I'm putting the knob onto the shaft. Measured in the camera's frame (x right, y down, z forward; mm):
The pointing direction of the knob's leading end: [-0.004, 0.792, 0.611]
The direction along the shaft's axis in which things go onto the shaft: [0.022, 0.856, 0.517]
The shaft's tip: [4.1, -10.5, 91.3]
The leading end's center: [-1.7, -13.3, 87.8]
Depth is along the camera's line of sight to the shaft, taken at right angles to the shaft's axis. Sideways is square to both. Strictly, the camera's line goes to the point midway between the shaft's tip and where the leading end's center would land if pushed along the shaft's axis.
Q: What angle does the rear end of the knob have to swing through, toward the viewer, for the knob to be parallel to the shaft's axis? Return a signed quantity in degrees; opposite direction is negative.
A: -6
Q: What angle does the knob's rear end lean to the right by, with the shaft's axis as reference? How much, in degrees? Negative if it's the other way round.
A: +1
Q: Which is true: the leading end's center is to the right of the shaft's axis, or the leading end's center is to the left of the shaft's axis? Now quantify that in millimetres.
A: 5.7 mm left
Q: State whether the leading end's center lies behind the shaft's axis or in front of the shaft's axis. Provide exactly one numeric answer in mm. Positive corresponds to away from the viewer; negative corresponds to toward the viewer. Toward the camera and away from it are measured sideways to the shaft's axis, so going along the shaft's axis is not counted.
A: -1.6
